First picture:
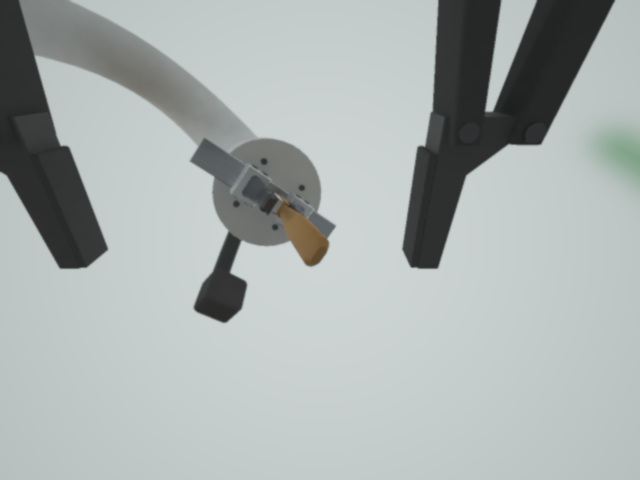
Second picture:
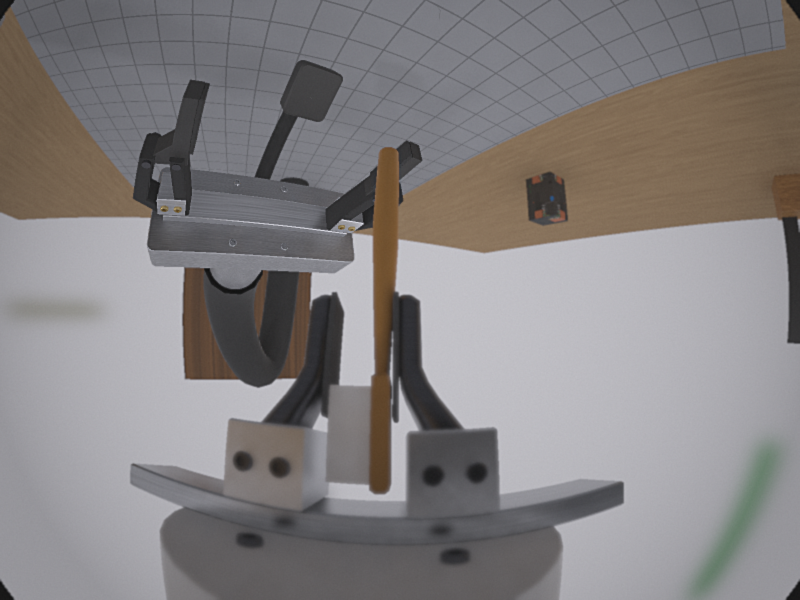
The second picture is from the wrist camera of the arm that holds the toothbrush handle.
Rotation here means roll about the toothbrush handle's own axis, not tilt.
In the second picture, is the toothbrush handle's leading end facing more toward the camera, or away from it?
away

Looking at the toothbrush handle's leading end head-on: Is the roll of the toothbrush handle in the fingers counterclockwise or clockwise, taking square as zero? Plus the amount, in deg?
0 deg
